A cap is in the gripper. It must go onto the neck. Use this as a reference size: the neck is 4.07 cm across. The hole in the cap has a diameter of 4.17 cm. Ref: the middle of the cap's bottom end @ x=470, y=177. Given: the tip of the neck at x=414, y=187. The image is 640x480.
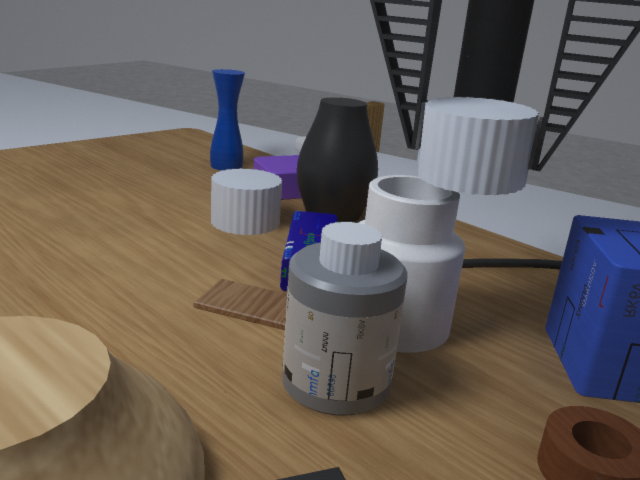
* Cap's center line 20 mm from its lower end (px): x=477, y=131
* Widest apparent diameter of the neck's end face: 88 px
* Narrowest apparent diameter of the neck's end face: 25 px
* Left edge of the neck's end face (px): x=371, y=181
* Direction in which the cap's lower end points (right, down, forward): [-0.04, 0.91, 0.41]
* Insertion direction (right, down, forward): [-0.08, 0.92, 0.39]
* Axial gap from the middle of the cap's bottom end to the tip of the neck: 9 mm
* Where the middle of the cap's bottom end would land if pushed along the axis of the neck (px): x=467, y=197
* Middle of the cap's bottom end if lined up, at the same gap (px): x=417, y=168
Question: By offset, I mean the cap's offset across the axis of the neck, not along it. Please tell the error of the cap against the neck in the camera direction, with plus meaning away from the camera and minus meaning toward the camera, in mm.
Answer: -3 mm
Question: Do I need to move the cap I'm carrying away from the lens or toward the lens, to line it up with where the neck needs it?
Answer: I need to move it away from the lens.
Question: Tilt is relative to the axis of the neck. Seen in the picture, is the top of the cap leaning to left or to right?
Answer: left
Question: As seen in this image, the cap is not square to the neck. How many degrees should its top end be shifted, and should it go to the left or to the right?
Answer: 1.8 degrees, to the right
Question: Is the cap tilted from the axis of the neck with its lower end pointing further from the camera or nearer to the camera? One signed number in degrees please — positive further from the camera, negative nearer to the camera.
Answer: 1.3
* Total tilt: 2.2°
